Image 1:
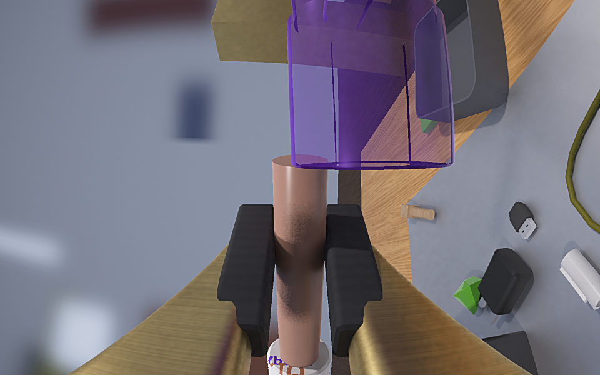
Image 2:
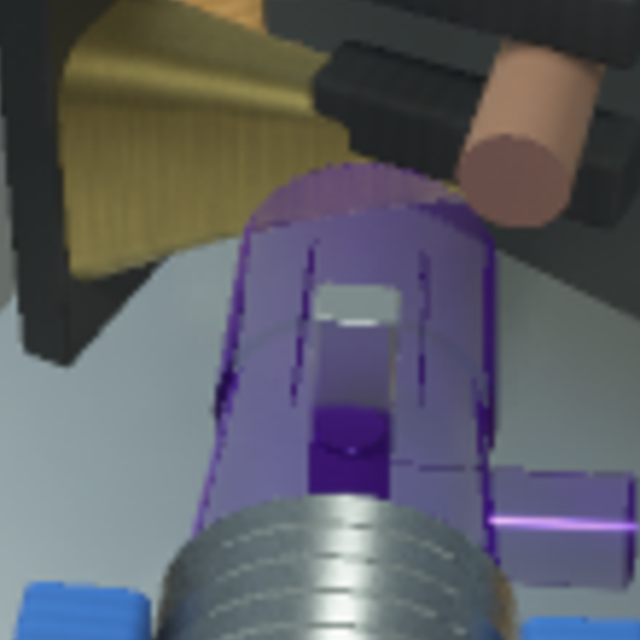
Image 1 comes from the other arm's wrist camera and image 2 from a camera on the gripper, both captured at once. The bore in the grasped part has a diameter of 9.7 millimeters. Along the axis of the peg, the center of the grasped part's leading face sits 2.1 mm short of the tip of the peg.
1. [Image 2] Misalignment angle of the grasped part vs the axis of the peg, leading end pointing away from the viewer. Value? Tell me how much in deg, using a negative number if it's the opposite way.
5
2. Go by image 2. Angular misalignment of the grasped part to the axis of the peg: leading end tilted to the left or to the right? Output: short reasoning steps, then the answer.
Leading end at (367, 267)
30 mm back along its center line: (346, 528)
If it were straight, that would be at (264, 529)
The difference has a component of 76.9 px to the right
At about 14.5 px/mm, that's 76.9 / 14.5 = 5.3 mm
Its back end leans asin(5.3 / 30) = 10° that way, so its leading end points to the left
Final answer: Left
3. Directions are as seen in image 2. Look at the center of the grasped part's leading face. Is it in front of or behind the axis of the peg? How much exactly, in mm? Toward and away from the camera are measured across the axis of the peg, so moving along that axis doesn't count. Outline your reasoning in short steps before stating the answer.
Image 2: leading end at (367, 267), peg at (513, 182)
Image 1: leading end at (373, 164), peg at (300, 160)
Let g be the gap along the axis, d the offset away from image 2's camera, and s the offset to the right in image 2
s ≈ -8.5 mm
In image 2 it looks 10.0 mm out along the axis: 0.61 g + 0.79 d + 0.03 s = 10.0
In image 1 it looks -0.4 mm out along the axis: 0.97 g - 0.05 d + 0.22 s = -0.4
Solving: g = 2.1 mm, d = 11.4 mm
Final answer: 11.4 mm behind
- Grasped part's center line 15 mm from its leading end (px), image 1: (367, 49)
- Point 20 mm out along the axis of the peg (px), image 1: (300, 34)
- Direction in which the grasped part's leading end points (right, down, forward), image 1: [0.03, 0.99, 0.12]
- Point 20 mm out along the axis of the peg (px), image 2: (460, 348)
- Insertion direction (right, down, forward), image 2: [0.23, -0.46, 0.86]
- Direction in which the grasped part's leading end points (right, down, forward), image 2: [0.04, -0.44, 0.90]
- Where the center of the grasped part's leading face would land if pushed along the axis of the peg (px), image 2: (374, 251)
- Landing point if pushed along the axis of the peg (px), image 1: (371, 180)
